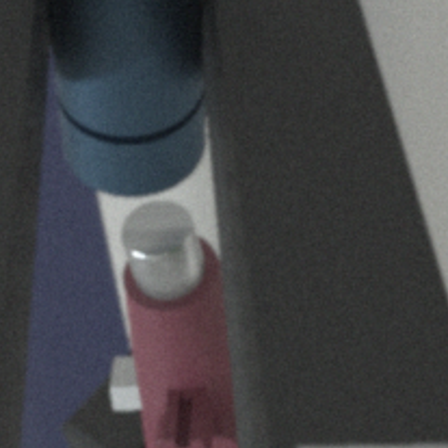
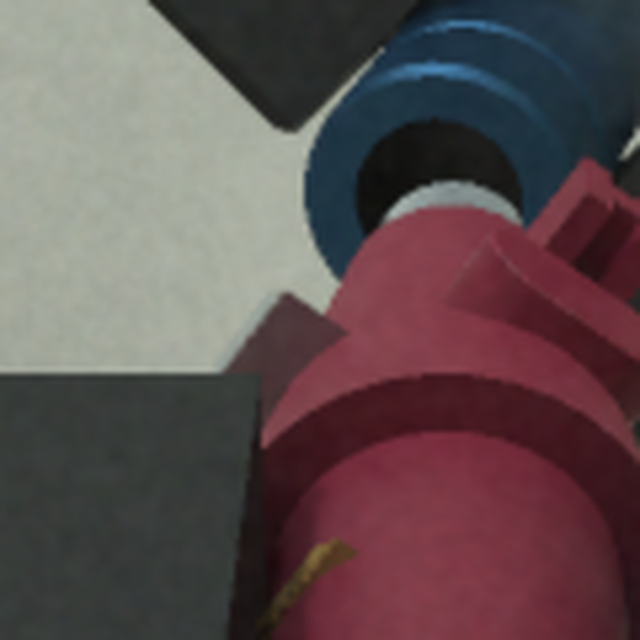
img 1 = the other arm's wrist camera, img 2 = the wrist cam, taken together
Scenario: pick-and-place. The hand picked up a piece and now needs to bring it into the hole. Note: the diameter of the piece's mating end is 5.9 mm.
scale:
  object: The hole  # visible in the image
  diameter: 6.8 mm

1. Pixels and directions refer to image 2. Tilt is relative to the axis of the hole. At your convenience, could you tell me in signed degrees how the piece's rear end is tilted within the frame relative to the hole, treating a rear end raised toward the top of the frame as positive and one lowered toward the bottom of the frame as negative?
-4°
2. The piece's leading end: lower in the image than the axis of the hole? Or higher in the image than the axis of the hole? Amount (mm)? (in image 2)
0.4 mm higher
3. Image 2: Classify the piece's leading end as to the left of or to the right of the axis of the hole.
right
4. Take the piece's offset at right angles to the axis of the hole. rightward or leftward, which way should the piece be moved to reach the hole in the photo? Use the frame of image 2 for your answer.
leftward
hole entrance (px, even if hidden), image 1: (135, 143)
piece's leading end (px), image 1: (155, 227)
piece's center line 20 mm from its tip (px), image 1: (204, 372)
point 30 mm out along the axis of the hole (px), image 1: (150, 356)
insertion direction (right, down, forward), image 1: [-0.04, -0.73, -0.69]
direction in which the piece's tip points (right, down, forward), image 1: [-0.21, -0.75, -0.63]
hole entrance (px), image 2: (438, 202)
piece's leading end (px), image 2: (453, 254)
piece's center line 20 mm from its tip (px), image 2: (448, 469)
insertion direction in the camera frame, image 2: [0.14, -0.34, 0.93]
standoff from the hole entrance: 8.5 mm
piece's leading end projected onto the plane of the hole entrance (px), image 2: (491, 194)
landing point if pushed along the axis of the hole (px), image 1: (151, 160)
